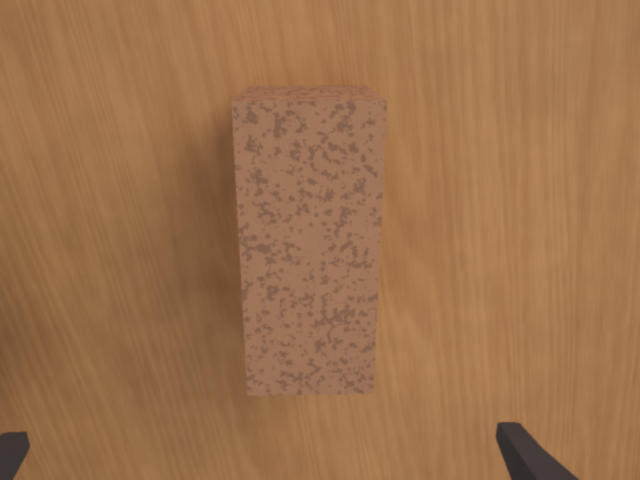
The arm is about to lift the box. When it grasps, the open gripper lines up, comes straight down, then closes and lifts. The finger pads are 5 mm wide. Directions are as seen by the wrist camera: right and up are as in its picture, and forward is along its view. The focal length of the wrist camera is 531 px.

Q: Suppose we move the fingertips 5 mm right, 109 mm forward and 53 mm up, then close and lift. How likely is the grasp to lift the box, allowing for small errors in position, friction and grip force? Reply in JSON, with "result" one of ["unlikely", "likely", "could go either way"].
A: {"result": "could go either way"}
